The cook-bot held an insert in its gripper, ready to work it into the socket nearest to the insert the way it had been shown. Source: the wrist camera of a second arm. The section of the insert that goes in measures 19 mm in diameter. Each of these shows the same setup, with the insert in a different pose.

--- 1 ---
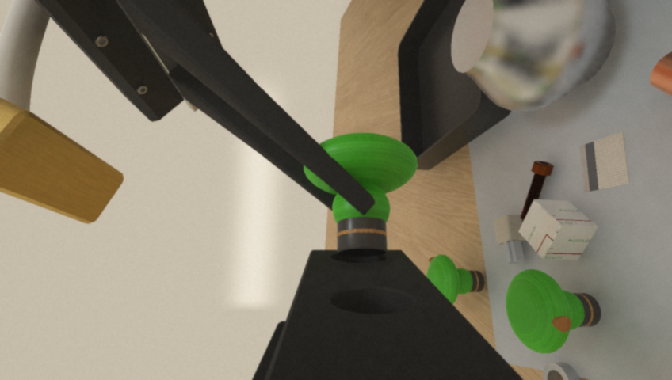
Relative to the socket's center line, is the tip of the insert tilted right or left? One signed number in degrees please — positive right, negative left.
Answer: 1
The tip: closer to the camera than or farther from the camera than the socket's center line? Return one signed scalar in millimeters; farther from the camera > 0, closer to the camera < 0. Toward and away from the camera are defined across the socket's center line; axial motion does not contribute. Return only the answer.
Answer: -9

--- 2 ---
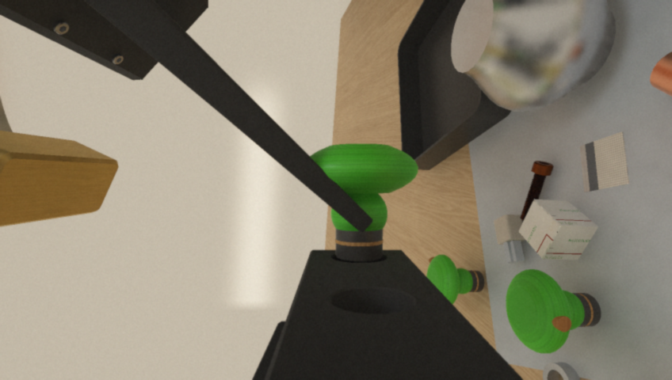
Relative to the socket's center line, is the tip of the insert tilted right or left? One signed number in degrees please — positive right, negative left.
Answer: 0
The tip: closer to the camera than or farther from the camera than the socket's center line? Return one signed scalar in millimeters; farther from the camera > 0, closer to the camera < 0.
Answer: 0
